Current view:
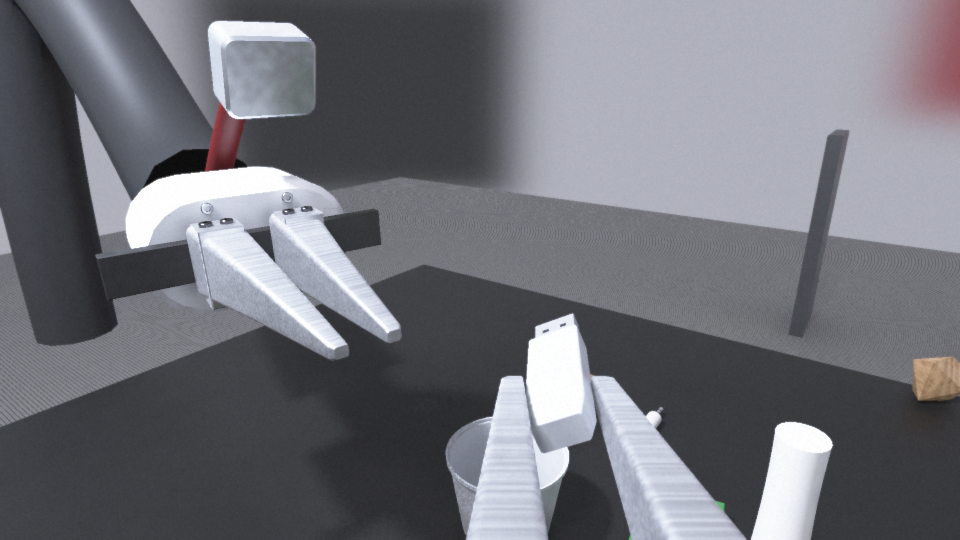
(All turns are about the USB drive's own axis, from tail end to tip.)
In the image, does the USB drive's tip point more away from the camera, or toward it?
Away
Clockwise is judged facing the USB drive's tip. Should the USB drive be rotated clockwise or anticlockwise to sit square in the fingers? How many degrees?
Anticlockwise, 24°
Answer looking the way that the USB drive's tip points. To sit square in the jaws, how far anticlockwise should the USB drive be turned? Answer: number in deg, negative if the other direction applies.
-24
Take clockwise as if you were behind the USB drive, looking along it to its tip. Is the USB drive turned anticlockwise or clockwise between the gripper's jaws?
Anticlockwise
